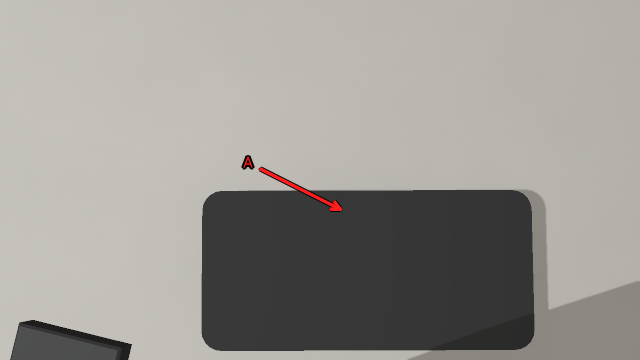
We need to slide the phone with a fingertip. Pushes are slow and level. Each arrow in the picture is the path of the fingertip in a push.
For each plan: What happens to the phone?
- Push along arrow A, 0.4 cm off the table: It slides along with almost no turn.
